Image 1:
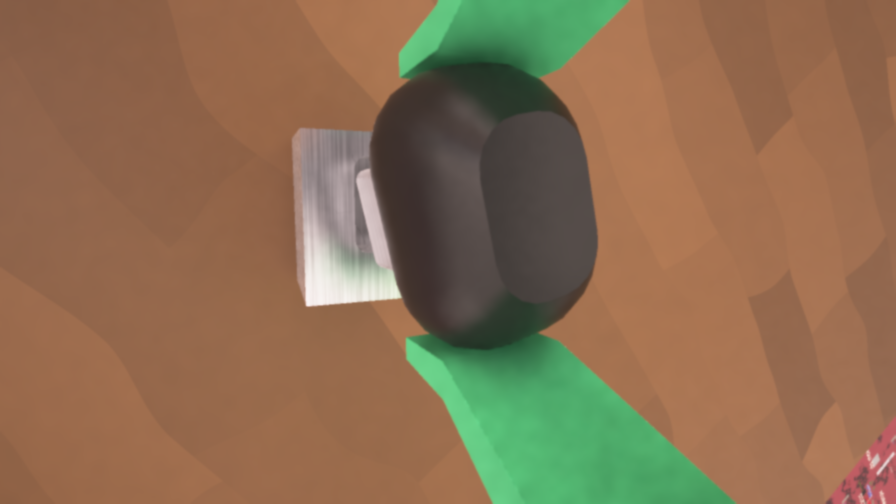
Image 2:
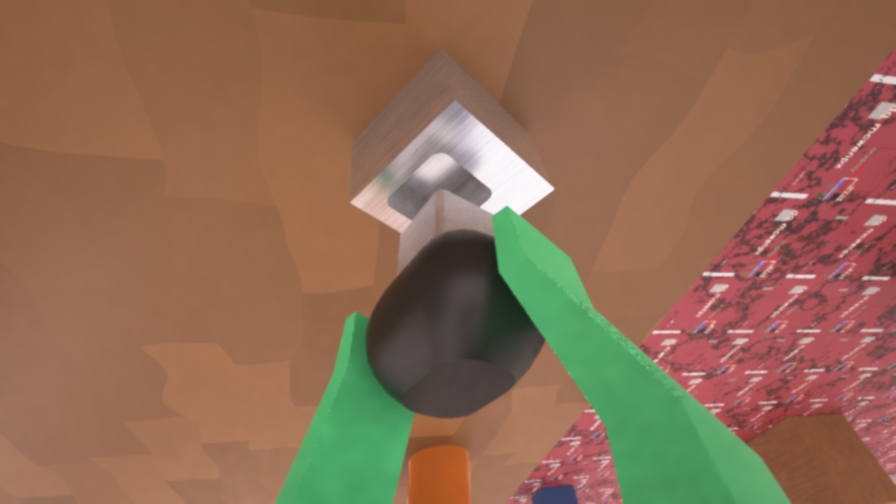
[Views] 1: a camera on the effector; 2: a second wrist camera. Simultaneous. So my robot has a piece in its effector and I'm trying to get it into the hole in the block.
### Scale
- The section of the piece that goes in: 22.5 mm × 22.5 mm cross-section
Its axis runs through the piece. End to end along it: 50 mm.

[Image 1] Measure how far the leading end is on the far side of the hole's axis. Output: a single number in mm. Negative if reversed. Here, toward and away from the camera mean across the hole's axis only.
-1.6
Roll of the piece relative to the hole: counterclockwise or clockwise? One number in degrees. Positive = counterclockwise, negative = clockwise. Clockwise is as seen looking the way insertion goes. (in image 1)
+12
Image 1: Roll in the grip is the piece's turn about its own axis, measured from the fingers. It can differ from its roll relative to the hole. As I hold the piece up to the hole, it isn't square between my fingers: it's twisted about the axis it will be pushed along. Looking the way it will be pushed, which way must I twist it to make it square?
Clockwise
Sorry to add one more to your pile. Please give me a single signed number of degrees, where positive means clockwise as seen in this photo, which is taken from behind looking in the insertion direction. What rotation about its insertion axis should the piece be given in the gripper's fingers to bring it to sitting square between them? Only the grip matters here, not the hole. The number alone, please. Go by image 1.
12
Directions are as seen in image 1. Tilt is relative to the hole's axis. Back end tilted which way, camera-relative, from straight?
Away from the camera.
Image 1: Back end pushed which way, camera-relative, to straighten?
Toward the camera.
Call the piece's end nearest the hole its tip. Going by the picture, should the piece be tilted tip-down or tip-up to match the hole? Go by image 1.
tip-up
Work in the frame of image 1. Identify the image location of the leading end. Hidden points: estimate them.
(409, 210)
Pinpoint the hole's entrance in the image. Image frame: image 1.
(401, 205)
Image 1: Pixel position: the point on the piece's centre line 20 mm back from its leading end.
(447, 210)
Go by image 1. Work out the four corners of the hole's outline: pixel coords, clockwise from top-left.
(353, 155), (445, 158), (444, 249), (355, 253)
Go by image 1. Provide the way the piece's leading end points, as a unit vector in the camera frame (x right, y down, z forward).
[-0.45, -0.08, 0.89]
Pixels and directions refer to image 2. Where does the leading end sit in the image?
(451, 227)
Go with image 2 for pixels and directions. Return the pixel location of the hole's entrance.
(440, 198)
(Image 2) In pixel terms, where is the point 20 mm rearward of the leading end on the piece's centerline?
(452, 281)
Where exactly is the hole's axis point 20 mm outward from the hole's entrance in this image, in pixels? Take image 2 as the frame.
(448, 244)
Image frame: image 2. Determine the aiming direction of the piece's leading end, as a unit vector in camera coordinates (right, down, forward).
[-0.02, -0.72, 0.69]
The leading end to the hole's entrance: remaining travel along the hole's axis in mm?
12.6 mm
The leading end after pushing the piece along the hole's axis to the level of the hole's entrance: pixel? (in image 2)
(445, 199)
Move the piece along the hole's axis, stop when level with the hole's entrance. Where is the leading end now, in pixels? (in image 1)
(395, 207)
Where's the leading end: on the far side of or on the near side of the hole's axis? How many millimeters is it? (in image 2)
1.0 mm to the far side
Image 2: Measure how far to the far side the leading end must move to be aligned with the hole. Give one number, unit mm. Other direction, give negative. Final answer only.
-1.0
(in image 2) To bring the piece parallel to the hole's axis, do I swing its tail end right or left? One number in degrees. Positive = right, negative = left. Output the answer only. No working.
+6
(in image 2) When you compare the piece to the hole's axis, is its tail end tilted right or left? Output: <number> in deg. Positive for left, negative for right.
+6
